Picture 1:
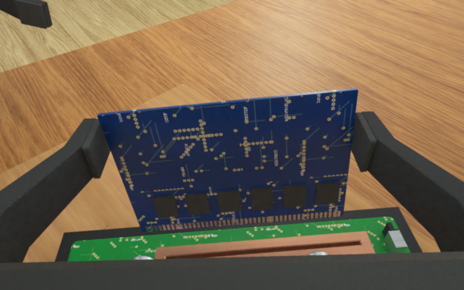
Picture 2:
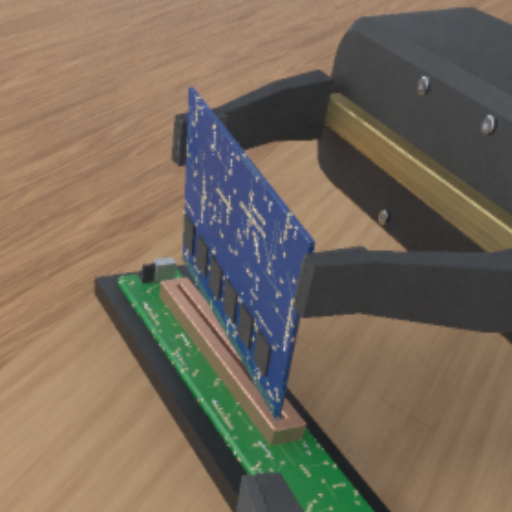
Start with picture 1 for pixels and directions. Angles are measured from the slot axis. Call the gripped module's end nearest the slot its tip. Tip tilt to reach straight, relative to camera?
6.9° away from the camera.
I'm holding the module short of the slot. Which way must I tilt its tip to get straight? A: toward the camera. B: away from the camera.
B
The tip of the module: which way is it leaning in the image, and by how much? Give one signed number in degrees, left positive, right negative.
-5.8°
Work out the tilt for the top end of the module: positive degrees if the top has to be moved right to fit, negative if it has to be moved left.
+5.8°
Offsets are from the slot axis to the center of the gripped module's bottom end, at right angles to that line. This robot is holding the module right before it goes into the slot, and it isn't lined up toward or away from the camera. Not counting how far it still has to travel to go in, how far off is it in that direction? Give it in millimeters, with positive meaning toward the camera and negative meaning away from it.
-5 mm
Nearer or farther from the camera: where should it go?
nearer
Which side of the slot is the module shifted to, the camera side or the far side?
The far side, 5 mm.
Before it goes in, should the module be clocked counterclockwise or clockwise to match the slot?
counterclockwise
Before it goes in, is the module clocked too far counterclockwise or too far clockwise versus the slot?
clockwise
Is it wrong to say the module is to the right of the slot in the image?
Yes
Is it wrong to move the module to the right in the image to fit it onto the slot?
No
